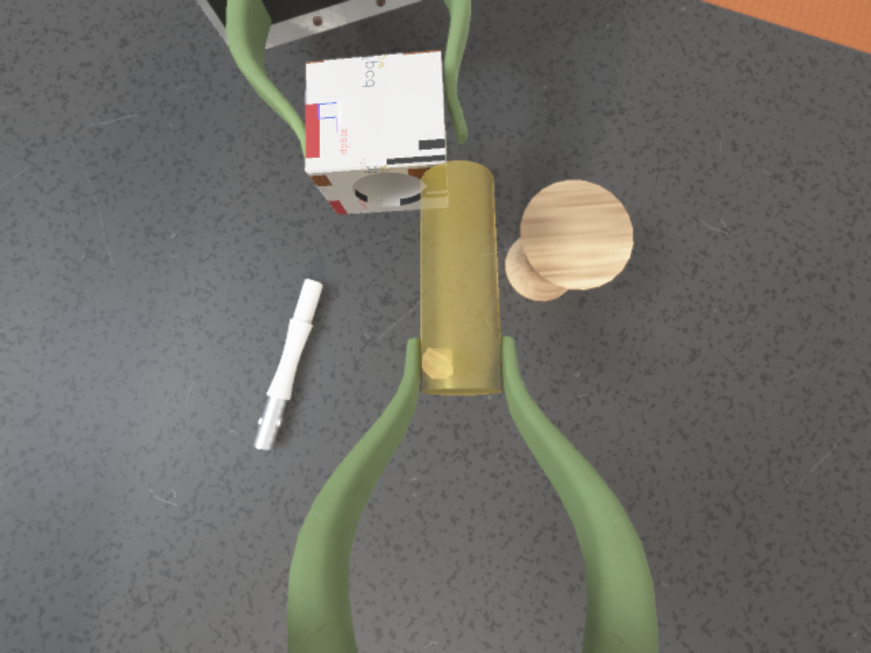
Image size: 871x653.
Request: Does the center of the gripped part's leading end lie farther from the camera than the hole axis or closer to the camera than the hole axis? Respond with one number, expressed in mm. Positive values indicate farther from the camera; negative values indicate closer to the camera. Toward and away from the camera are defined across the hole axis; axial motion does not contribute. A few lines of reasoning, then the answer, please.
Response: Tip at [457, 180], hole at [390, 190]
Gap along the axis ≈ 2.7 mm
Pushed straight in, it lands at [456, 174]
Its miss has a component of 14.4 px closer to the camera
Scale that way ≈ 1.13 px/mm
Offset = 14.4 / 1.13 = 12.7 mm
Answer: -12.7
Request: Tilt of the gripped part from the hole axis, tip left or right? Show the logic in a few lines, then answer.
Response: Tip at [457, 180]
50 mm back along its center line: [459, 302]
If it were straight, that would be at [463, 305]
The difference has a component of 4.6 px left
At about 2.7 px/mm, that's 4.6 / 2.7 = 1.7 mm
Its rear end leans asin(1.7 / 50) = 2° that way, so its tip points right
Answer: right
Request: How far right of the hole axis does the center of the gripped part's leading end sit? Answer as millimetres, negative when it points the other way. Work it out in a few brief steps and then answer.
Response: Tip at [457, 180], hole at [390, 190]
Gap along the axis ≈ 2.7 mm
Pushed straight in, it lands at [456, 174]
Its miss has a component of 66.9 px right
Scale that way ≈ 2.44 px/mm
Offset = 66.9 / 2.44 = 27.4 mm
Answer: 27.4
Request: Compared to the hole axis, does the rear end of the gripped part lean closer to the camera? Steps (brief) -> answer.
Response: If it were straight, the gripped part would be seen about 64° from end-on
It's seen about 57° from end-on
Its rear end leans 64 - 57 = 7° closer to the camera, so its tip points farther from the camera
Answer: yes
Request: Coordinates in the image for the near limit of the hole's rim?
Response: [386, 172]
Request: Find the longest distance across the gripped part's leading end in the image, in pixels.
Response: 65 px
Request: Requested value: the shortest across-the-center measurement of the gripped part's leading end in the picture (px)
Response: 37 px
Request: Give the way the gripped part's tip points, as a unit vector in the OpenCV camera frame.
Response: [0.00, -0.97, 0.26]
